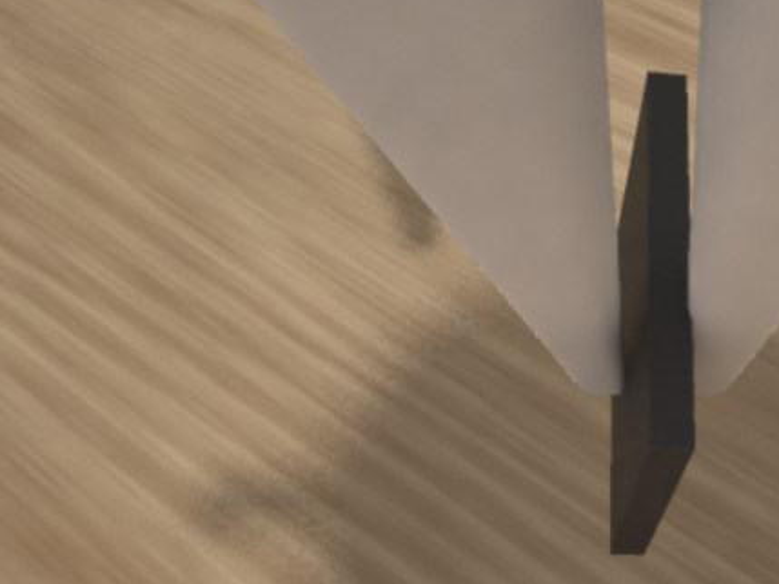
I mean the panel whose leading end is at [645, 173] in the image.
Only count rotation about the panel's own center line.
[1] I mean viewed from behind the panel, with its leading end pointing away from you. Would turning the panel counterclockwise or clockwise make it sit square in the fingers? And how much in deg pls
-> counterclockwise, 8.2 degrees
